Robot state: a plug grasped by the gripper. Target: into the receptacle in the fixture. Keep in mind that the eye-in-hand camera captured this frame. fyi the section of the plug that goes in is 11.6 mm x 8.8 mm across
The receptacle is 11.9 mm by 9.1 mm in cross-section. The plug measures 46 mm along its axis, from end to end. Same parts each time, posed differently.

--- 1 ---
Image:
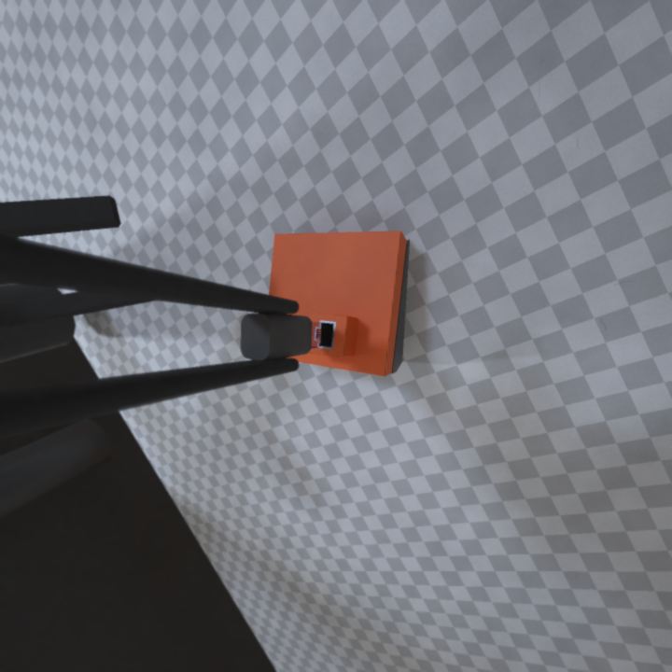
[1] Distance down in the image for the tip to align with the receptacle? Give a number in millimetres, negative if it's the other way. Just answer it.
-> +0.2
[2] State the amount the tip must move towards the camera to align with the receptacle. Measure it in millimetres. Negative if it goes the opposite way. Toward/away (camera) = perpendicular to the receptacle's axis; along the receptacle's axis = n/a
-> +1.8
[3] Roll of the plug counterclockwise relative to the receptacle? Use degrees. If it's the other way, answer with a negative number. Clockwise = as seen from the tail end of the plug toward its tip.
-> +4
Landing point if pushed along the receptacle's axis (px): [323, 334]
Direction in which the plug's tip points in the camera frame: [0.36, -0.02, 0.93]

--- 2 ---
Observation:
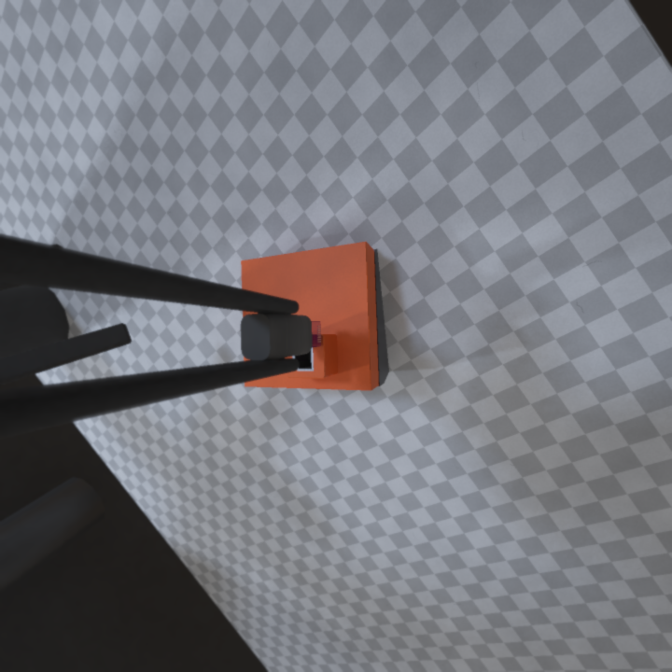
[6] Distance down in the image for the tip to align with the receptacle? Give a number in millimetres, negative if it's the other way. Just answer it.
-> +10.4
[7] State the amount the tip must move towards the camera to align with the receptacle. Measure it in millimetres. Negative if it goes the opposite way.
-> -6.1
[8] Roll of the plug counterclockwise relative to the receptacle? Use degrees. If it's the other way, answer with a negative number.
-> -2
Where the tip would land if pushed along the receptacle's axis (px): [315, 333]
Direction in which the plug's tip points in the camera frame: [0.36, -0.03, 0.93]
